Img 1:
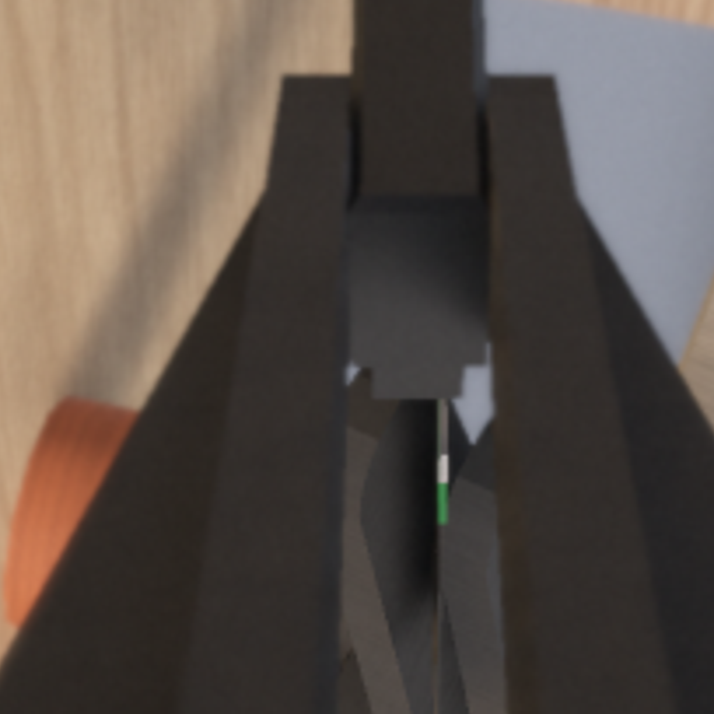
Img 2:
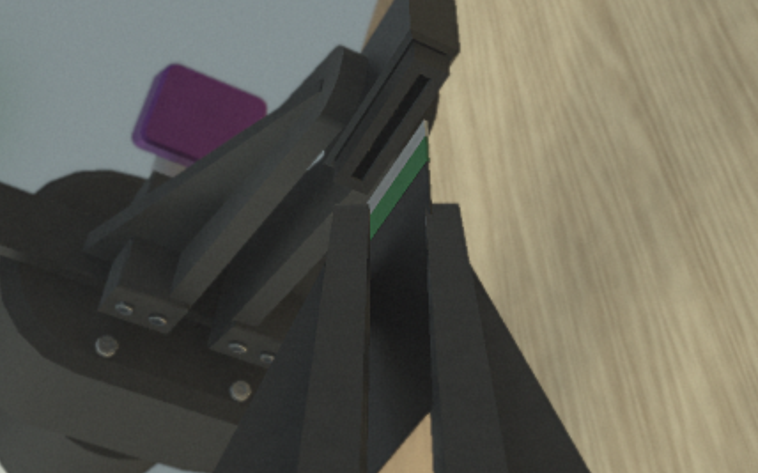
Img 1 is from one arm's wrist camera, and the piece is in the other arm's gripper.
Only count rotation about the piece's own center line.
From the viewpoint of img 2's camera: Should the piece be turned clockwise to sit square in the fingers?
No
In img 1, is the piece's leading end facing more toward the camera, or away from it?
Toward
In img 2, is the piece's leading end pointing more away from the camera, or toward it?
Away
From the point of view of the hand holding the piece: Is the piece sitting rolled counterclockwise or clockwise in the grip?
Clockwise
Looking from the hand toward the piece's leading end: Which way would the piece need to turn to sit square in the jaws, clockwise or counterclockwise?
Counterclockwise
